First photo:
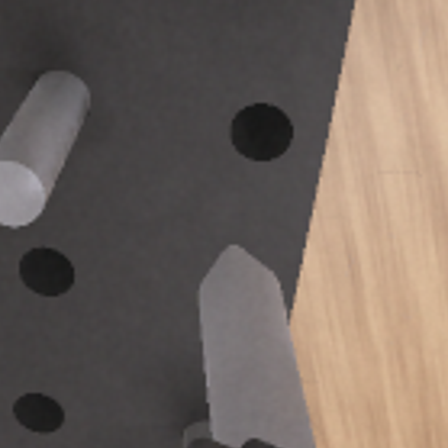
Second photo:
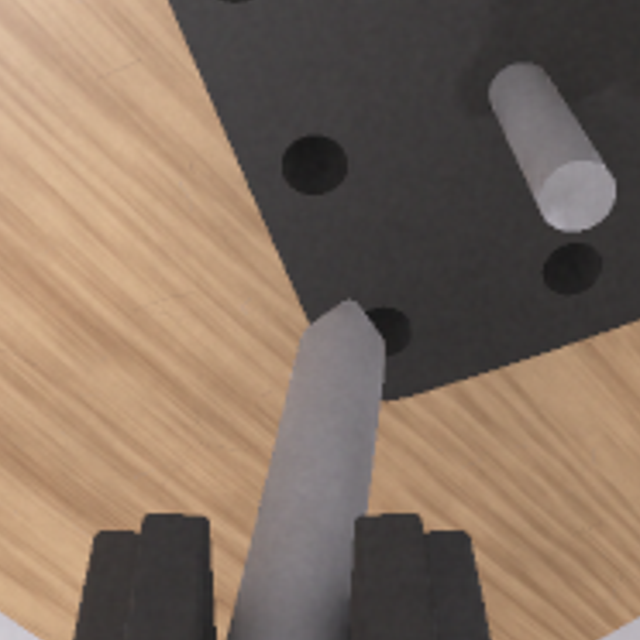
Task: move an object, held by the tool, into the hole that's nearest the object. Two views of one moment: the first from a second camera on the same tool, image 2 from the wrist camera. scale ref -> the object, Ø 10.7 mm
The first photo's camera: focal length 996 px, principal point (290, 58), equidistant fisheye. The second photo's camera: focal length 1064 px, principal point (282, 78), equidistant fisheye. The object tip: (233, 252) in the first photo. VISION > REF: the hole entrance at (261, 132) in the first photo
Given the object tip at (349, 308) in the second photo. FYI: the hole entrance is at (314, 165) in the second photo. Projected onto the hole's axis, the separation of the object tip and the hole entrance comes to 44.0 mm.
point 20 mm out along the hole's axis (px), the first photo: (259, 183)
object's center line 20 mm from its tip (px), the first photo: (247, 346)
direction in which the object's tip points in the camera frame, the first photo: [-0.14, -0.40, 0.91]
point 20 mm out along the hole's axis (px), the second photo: (318, 223)
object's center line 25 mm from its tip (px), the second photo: (327, 430)
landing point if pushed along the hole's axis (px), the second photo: (334, 163)
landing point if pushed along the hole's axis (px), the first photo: (244, 126)
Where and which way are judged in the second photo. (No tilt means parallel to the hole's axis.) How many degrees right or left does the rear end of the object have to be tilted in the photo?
8.5° right.
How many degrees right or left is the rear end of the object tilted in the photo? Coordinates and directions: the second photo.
8.5° left.
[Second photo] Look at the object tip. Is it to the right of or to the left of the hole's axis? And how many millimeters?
3 mm right
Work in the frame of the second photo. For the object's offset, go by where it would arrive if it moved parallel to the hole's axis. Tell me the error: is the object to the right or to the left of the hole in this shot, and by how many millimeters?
To the right, 3 millimeters
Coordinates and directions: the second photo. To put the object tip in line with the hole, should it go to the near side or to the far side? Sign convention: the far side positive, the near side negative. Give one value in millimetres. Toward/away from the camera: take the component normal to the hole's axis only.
0
